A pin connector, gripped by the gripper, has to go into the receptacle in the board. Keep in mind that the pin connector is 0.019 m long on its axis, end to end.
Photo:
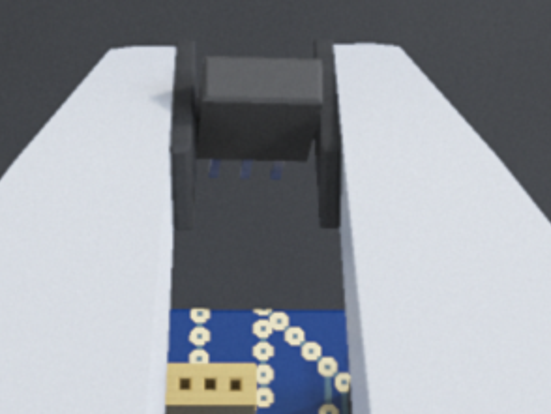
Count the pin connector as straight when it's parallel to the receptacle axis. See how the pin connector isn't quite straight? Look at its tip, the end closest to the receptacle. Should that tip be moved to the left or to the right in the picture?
Right
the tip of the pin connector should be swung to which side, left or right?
right
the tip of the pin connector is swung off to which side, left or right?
left
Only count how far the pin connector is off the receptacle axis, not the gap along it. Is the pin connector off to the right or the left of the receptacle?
It's off to the right.
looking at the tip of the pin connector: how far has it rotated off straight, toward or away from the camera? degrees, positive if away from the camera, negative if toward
+6°
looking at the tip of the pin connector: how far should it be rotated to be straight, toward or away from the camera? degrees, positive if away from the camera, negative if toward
-6°
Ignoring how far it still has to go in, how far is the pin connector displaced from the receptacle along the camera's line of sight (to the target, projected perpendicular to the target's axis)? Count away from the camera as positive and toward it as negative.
+1.6 mm
